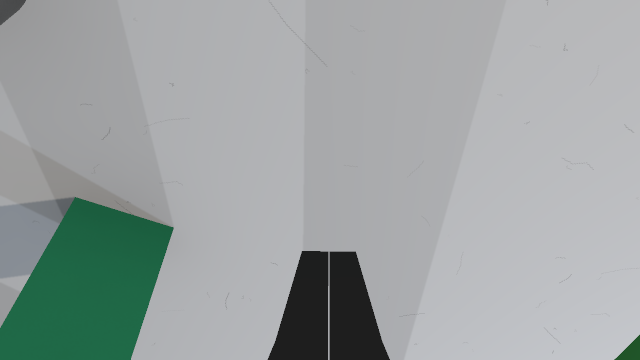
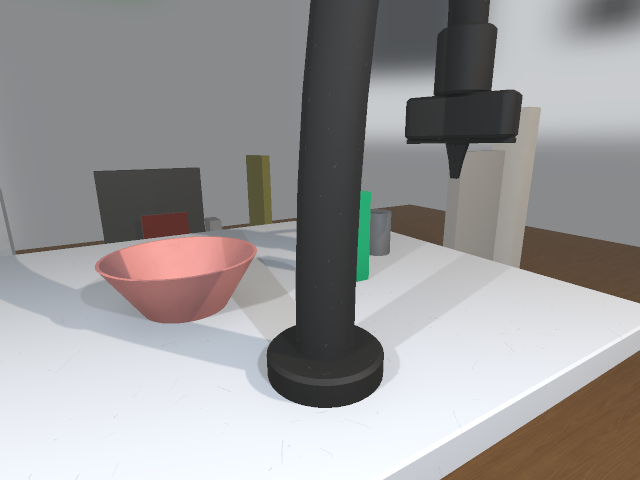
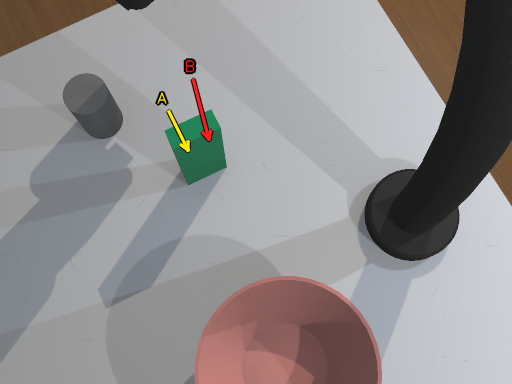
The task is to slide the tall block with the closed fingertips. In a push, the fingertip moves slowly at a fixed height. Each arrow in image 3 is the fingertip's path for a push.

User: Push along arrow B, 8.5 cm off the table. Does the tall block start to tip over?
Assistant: Yes.

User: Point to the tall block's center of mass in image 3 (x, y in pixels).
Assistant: [198, 150]
